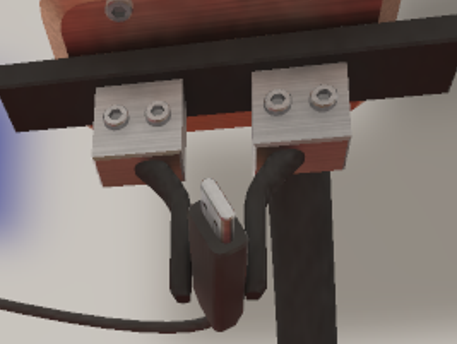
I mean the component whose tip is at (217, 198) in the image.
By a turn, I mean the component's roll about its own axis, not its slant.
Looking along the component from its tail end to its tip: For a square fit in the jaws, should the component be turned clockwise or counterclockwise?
Counterclockwise
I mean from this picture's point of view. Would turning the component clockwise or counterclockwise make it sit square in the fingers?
Clockwise
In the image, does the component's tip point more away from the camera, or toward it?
Toward
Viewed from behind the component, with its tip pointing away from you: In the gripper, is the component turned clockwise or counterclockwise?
Clockwise
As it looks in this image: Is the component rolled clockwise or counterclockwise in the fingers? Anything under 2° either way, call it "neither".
Counterclockwise
